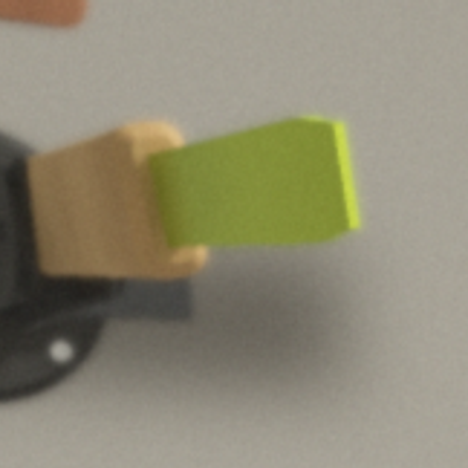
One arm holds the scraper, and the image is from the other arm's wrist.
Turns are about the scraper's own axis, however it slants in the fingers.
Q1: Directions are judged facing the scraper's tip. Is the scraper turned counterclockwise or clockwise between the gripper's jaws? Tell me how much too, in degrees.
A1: counterclockwise, 9.1°
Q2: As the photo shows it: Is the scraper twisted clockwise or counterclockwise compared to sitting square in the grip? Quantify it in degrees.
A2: counterclockwise, 9.1°
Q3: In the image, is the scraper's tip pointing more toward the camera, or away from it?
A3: toward
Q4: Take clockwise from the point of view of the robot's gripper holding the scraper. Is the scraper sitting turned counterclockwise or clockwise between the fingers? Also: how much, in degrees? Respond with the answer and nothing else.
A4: clockwise, 9.1°
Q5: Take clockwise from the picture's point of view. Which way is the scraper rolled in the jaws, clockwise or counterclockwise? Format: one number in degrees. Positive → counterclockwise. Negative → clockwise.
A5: 9.1
